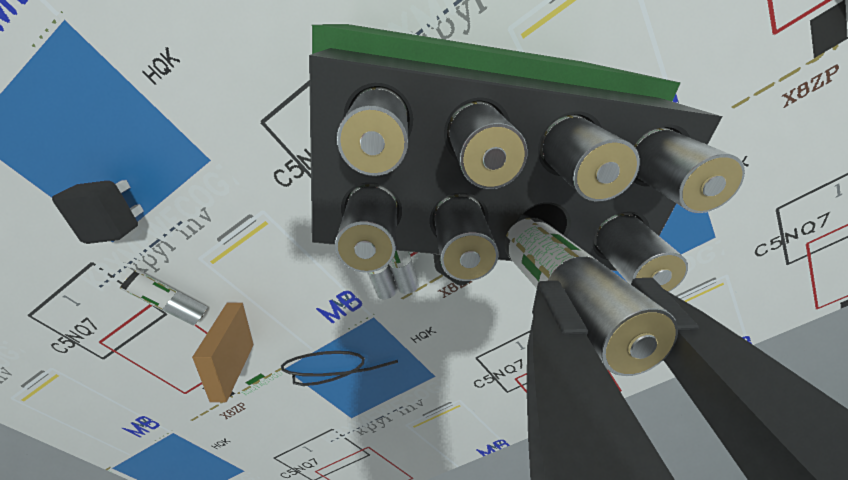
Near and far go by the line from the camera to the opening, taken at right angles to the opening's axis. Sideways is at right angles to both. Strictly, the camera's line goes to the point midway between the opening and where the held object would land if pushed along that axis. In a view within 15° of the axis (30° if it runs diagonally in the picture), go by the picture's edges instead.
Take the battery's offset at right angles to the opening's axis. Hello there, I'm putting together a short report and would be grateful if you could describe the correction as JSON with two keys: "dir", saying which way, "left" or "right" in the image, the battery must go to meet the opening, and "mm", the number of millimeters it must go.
{"dir": "right", "mm": 8}
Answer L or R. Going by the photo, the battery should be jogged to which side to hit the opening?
R
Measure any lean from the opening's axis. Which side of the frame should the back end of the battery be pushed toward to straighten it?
Left
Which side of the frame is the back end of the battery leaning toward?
Right
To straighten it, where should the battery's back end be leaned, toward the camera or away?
It should be leaned away from the camera.
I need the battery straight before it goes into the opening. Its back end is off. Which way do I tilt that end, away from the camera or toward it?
Away from the camera.
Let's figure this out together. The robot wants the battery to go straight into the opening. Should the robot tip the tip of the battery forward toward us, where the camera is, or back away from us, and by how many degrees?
Forward toward us, 3 degrees.
